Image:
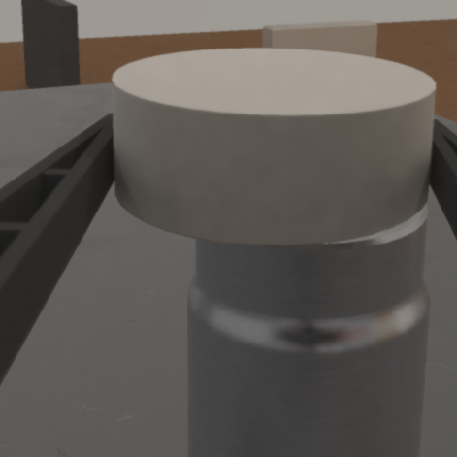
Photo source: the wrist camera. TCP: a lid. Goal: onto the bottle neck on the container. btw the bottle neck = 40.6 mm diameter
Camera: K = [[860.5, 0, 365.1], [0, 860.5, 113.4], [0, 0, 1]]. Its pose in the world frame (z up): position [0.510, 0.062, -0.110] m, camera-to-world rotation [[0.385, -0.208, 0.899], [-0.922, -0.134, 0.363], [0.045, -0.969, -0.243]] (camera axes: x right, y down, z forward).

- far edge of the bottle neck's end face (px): [311, 166]
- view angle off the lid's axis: 71 degrees
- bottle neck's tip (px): [312, 200]
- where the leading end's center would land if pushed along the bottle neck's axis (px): [273, 252]

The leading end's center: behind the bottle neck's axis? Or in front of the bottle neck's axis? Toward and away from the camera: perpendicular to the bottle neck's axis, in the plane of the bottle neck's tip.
in front
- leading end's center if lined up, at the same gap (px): [314, 143]
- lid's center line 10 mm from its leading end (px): [276, 120]

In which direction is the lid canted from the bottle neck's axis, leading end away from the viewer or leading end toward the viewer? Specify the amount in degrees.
0 degrees
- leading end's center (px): [274, 186]

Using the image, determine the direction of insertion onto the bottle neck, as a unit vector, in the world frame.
[0.00, 0.00, -1.00]

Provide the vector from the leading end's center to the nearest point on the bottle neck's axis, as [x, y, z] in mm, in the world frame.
[23.4, 4.9, 0.0]
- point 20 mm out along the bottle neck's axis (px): [316, 89]
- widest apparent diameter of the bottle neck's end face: 222 px
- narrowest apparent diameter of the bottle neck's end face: 77 px

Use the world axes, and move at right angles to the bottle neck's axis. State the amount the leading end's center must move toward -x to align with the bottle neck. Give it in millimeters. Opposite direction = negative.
-23.4
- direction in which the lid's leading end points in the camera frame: [-0.04, 0.97, 0.24]

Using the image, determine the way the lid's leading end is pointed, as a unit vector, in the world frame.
[0.00, 0.00, -1.00]
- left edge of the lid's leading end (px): [118, 183]
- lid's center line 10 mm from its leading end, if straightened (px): [276, 120]
